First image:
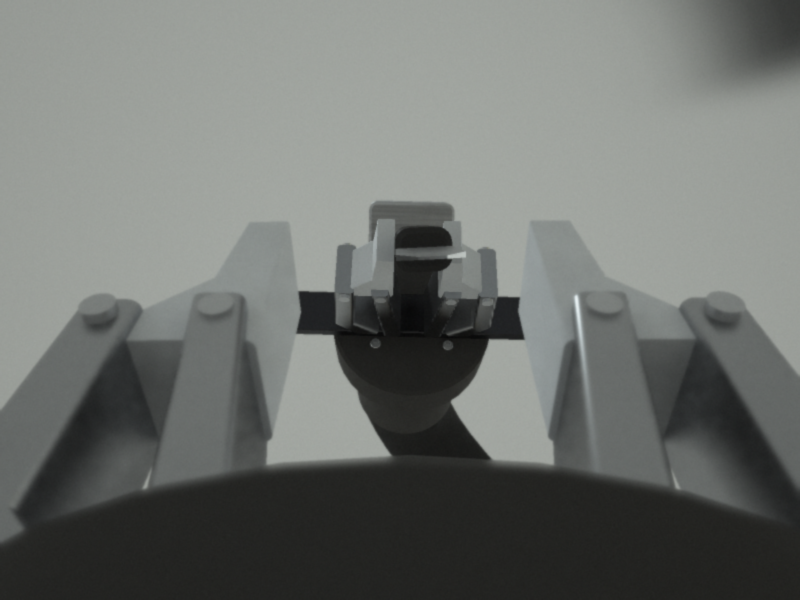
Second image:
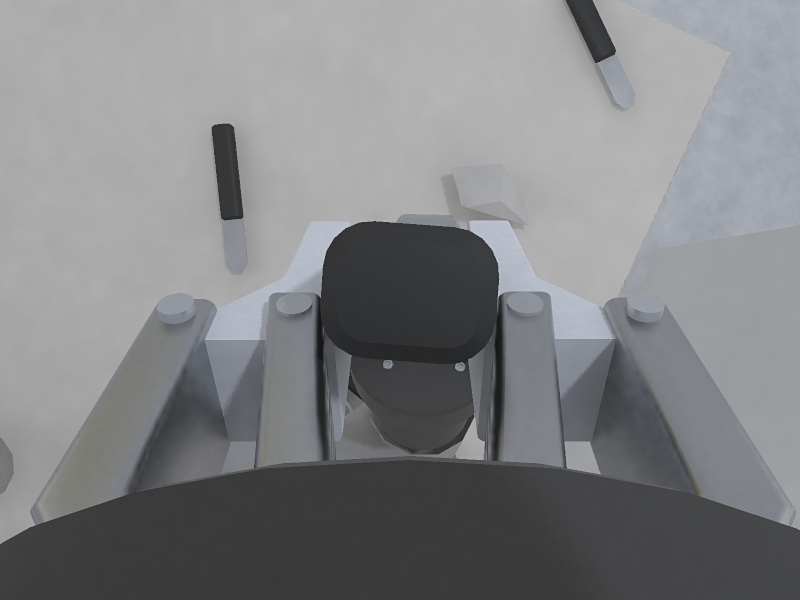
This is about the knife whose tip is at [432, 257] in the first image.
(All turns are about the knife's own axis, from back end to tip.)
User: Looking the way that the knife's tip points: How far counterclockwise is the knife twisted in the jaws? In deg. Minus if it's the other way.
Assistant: -5

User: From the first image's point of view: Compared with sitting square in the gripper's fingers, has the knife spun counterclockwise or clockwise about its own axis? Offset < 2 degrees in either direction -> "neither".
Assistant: counterclockwise

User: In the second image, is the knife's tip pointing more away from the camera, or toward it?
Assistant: away
